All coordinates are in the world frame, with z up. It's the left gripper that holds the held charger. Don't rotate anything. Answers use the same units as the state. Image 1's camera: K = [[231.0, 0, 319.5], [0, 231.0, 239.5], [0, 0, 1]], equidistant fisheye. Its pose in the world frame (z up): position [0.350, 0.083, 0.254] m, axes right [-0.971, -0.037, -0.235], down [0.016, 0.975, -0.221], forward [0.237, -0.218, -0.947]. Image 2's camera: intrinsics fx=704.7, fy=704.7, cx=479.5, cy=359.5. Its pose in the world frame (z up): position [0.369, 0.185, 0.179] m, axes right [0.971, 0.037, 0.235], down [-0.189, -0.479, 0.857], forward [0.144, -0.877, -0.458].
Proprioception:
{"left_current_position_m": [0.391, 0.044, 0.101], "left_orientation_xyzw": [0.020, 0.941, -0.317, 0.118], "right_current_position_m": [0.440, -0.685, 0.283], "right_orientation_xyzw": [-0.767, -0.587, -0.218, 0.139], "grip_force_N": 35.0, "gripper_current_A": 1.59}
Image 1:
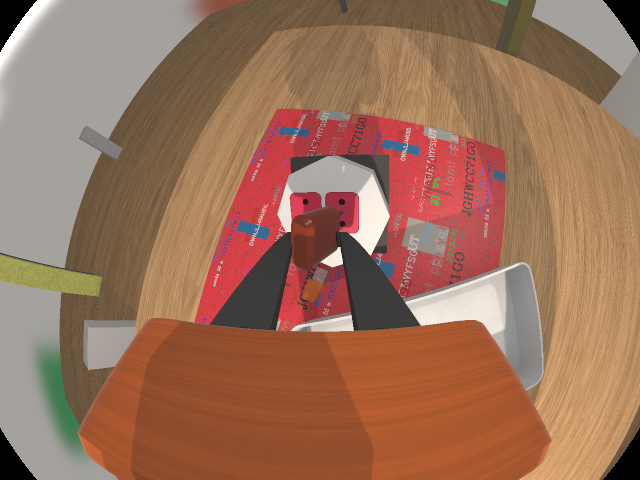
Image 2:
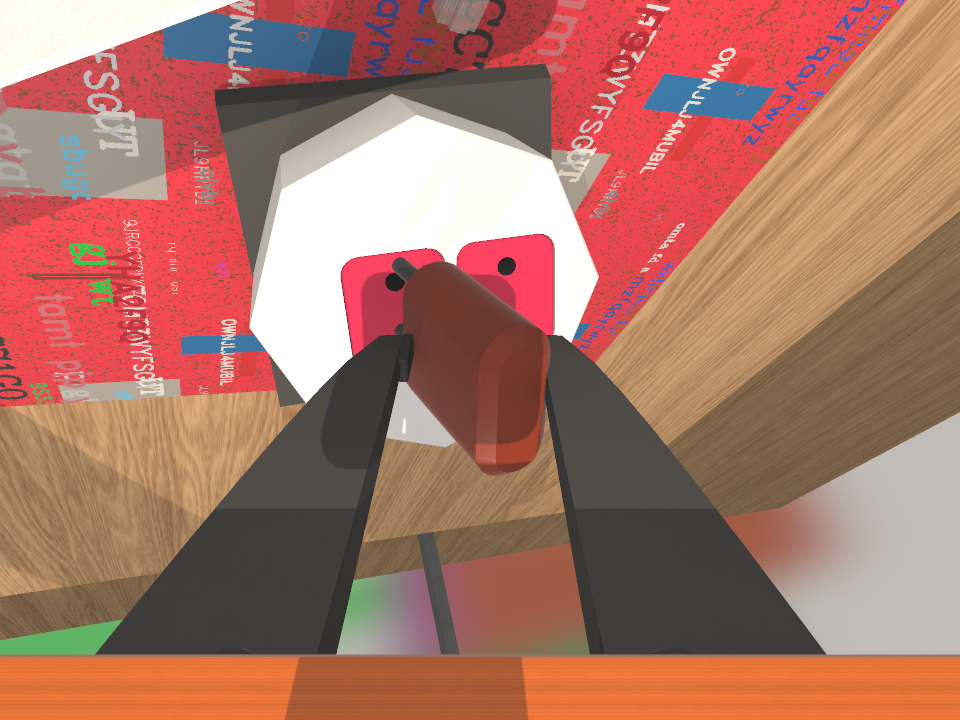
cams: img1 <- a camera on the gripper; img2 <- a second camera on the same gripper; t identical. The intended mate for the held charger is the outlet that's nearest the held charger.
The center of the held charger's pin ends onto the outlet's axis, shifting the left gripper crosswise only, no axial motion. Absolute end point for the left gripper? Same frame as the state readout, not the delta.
[0.391, 0.038, 0.105]
